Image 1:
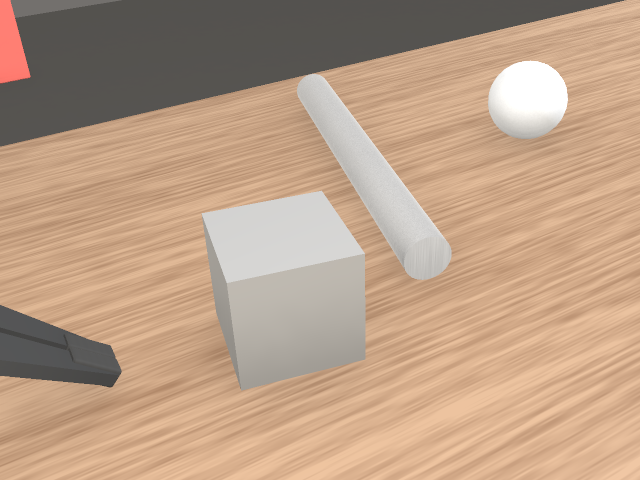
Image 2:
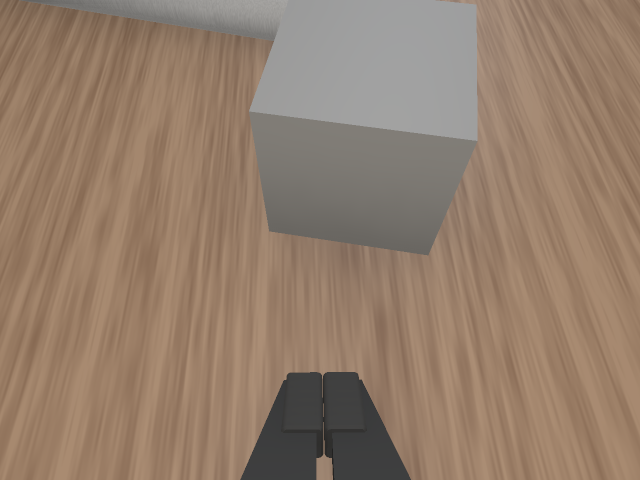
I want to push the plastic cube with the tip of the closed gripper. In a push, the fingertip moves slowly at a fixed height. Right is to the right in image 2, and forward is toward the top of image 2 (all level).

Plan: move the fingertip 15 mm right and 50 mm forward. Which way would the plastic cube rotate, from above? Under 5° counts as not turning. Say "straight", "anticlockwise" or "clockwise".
anticlockwise

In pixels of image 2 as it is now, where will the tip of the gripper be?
(375, 208)

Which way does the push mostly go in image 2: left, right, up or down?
up

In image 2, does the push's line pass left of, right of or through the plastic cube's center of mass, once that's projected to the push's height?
Right of it
